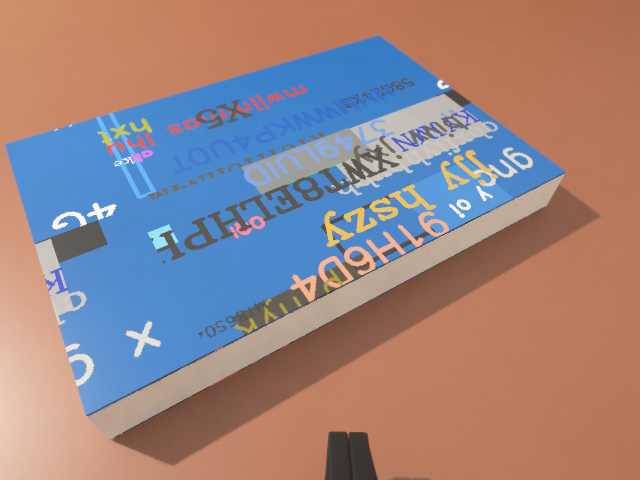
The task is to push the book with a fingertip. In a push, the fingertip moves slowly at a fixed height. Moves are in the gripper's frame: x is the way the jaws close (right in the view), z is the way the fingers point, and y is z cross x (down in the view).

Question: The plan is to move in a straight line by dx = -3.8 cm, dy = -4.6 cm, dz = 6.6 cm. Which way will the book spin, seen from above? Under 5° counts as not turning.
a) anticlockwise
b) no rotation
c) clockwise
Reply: c

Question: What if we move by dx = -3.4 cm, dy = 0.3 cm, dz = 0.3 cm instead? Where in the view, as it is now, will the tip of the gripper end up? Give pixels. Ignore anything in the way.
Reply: (216, 447)

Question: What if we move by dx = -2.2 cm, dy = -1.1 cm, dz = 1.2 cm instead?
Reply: (265, 382)

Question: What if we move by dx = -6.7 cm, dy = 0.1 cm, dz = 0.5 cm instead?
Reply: (97, 433)

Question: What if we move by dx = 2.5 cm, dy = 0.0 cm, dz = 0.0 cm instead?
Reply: (444, 451)

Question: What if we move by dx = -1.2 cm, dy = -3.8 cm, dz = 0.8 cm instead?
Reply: (304, 298)
